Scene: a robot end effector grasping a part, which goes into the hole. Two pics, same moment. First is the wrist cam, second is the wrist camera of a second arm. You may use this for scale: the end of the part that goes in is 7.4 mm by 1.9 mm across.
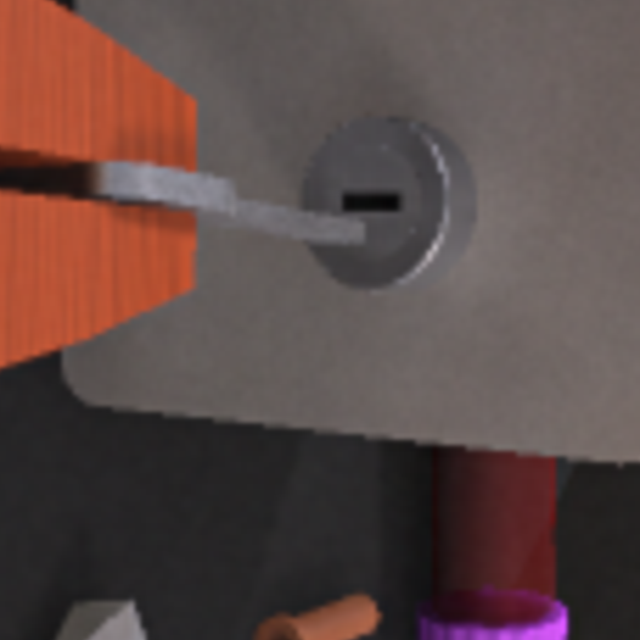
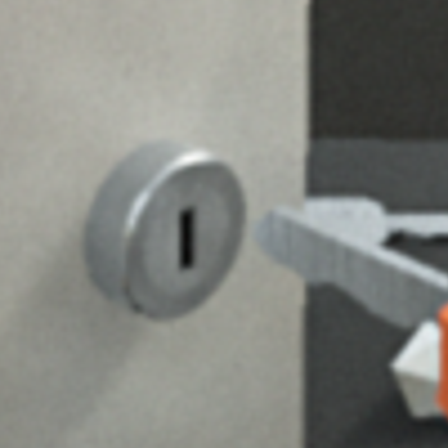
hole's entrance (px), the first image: [371, 201]
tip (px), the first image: [351, 234]
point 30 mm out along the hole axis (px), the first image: [209, 176]
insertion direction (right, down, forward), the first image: [0.71, -0.02, 0.70]
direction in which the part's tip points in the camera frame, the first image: [0.71, 0.01, 0.71]
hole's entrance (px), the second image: [187, 239]
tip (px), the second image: [260, 228]
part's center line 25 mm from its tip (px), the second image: [420, 300]
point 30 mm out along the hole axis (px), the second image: [379, 324]
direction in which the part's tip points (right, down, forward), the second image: [-0.70, -0.35, 0.62]
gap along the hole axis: 7.7 mm
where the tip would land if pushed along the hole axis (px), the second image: [213, 208]
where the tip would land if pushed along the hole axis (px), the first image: [388, 239]
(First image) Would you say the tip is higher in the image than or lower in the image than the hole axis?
lower
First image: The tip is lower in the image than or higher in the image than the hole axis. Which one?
lower
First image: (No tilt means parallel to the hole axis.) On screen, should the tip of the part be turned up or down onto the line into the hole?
up
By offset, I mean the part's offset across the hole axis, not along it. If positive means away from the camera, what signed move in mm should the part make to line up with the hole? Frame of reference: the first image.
+3.0 mm
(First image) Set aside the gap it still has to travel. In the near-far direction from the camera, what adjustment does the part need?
Move it farther from the camera.
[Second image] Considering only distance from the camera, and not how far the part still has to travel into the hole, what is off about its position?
It is too far from the camera
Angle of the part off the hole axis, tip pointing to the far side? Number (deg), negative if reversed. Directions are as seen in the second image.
1
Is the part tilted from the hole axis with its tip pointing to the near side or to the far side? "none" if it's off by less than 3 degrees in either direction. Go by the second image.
none
